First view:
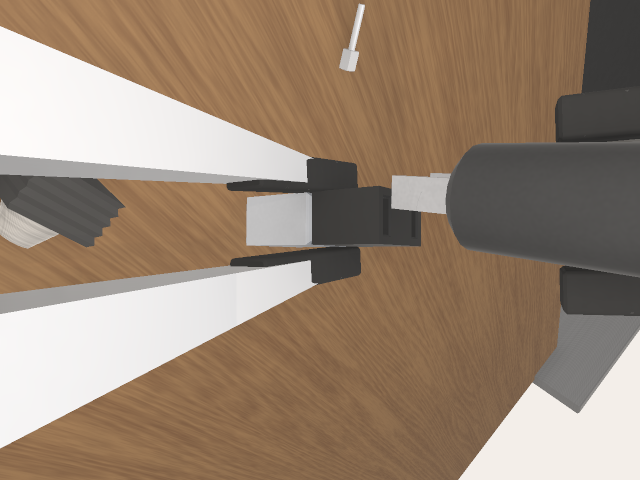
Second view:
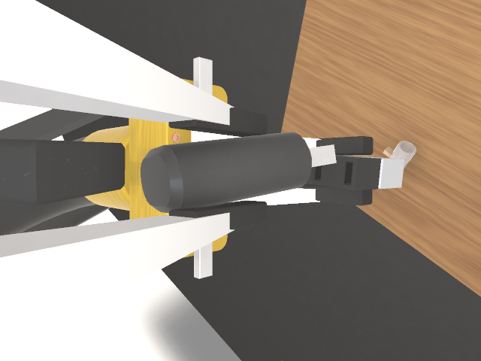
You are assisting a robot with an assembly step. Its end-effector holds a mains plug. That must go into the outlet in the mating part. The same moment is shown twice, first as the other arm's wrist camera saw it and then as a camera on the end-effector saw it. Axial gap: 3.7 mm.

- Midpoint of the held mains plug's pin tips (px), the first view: (412, 189)
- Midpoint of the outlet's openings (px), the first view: (401, 218)
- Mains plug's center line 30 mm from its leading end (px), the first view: (566, 200)
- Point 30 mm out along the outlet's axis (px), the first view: (556, 211)
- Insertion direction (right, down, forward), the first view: [-0.81, 0.01, 0.59]
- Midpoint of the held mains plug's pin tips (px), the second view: (321, 155)
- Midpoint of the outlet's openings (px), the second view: (332, 171)
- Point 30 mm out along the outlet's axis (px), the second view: (276, 171)
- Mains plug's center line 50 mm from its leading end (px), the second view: (194, 175)
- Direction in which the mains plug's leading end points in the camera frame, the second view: [0.84, -0.15, 0.52]
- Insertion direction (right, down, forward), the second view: [0.74, -0.02, 0.68]
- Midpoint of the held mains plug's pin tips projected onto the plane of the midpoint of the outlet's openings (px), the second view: (327, 155)
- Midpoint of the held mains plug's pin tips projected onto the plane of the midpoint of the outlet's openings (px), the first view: (395, 191)
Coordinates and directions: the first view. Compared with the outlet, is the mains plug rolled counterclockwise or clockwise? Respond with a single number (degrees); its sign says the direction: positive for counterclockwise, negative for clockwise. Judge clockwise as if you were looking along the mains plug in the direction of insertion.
9.9
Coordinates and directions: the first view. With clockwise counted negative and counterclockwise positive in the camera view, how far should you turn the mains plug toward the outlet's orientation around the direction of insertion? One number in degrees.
-9.9°
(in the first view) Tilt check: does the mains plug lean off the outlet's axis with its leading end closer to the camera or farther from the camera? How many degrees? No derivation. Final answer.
Farther, 11.0°
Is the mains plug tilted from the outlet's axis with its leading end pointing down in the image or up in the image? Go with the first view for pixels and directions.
Up
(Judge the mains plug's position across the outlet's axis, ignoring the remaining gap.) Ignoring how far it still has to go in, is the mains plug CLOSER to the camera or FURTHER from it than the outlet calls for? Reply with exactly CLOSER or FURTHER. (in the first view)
CLOSER
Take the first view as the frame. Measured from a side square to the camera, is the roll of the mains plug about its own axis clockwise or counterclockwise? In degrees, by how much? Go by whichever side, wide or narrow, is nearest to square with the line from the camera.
Counterclockwise, 5.7°
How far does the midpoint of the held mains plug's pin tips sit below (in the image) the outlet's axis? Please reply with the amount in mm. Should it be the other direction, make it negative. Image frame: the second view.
-5.6
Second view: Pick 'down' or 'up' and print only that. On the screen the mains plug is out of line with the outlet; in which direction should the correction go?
down
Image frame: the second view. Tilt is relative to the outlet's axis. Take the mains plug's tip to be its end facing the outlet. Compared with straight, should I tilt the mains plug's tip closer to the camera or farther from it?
Farther from the camera.
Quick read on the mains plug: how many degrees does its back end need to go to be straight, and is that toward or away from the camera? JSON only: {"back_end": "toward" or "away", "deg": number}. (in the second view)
{"back_end": "toward", "deg": 10.6}
